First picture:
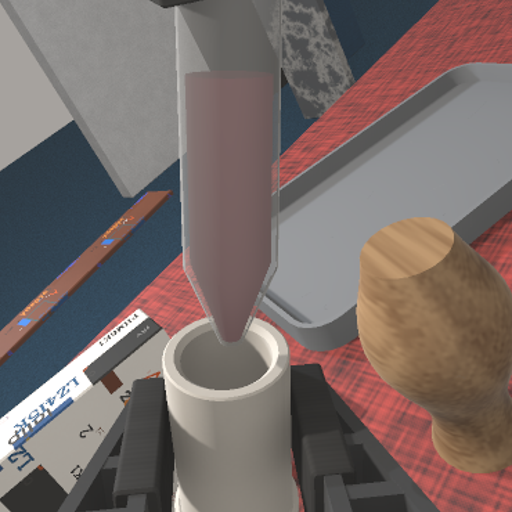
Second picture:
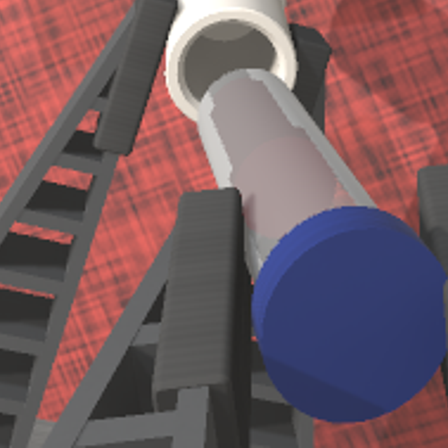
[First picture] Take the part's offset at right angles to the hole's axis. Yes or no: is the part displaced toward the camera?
Yes
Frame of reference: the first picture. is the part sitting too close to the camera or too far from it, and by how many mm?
too close to the camera, 2.4 mm
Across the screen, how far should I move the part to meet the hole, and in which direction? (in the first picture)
1.1 mm to the left
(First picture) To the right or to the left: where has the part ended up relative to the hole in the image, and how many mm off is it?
To the right, 1.1 mm
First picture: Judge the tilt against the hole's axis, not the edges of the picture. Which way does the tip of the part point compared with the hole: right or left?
Left
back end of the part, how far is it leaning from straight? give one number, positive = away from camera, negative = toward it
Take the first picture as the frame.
+9.3°
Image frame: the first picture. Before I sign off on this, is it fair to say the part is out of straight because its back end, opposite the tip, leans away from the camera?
Yes
